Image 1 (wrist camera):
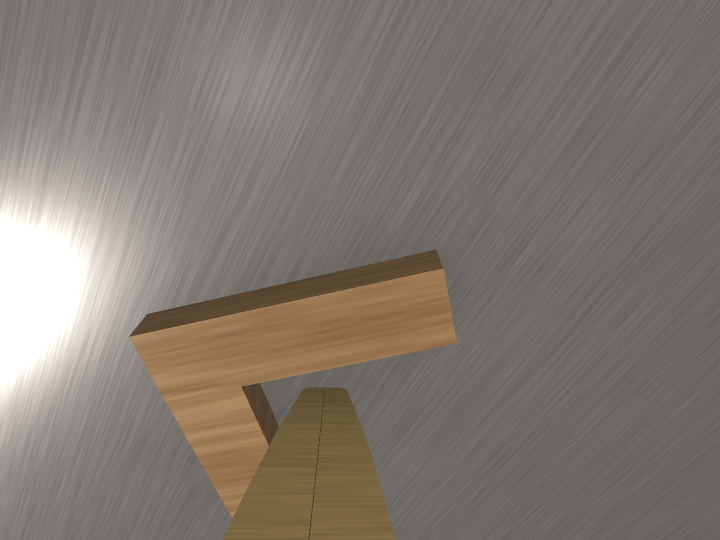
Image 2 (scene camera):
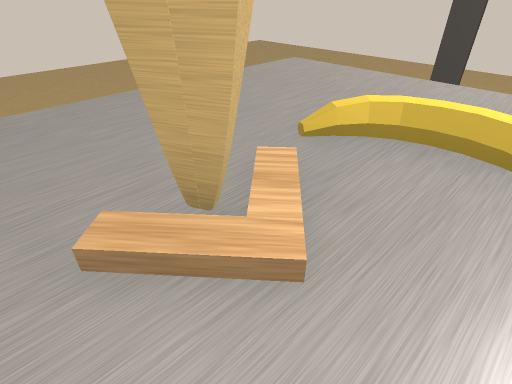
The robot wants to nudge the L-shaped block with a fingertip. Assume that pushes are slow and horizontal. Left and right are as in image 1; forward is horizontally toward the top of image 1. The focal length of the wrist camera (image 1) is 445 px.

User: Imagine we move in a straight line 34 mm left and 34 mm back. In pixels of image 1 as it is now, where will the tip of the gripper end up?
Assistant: (231, 469)

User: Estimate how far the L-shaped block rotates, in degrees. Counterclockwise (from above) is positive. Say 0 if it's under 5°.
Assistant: -16
